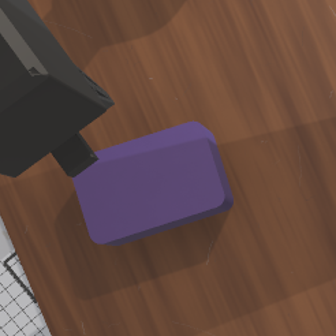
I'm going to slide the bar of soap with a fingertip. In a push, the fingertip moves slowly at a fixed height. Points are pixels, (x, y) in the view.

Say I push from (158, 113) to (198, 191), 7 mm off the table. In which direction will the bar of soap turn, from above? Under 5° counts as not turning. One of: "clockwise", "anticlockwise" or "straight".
clockwise

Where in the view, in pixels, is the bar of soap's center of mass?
(153, 185)

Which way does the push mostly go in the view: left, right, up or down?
down
